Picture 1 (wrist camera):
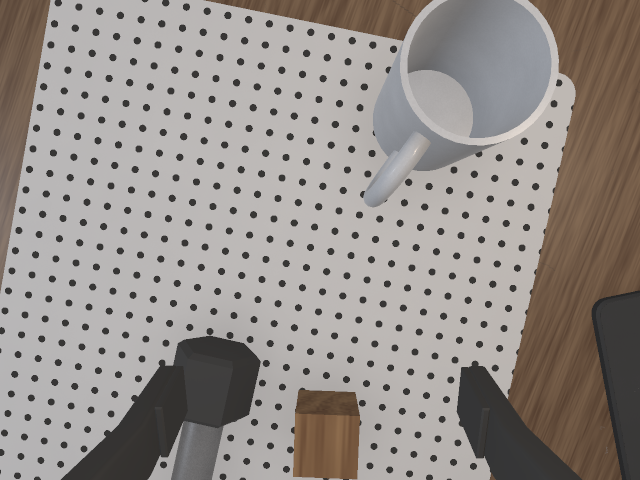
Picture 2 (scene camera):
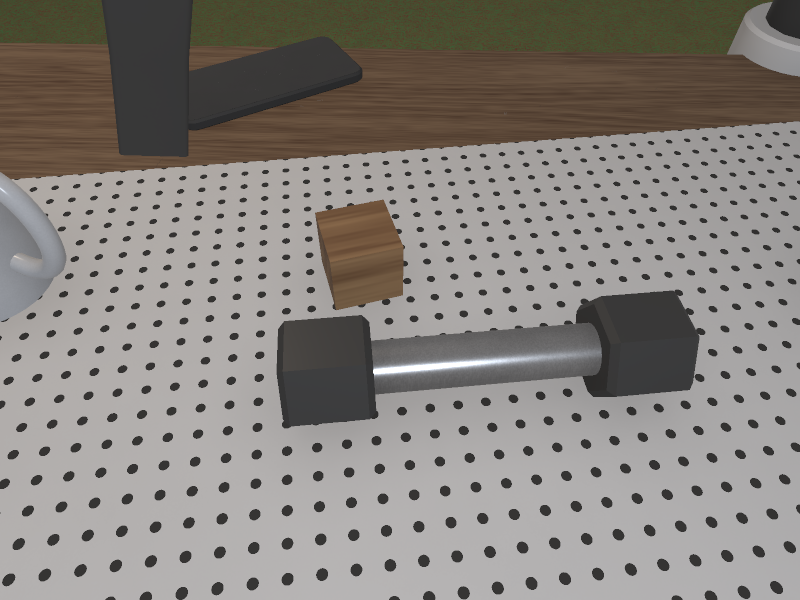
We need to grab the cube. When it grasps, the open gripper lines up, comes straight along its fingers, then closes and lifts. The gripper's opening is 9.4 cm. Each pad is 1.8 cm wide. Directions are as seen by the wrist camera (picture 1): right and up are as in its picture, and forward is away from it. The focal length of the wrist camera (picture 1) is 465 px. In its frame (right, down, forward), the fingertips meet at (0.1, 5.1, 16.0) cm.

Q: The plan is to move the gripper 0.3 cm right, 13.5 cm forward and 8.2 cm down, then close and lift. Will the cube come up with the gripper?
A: Yes.
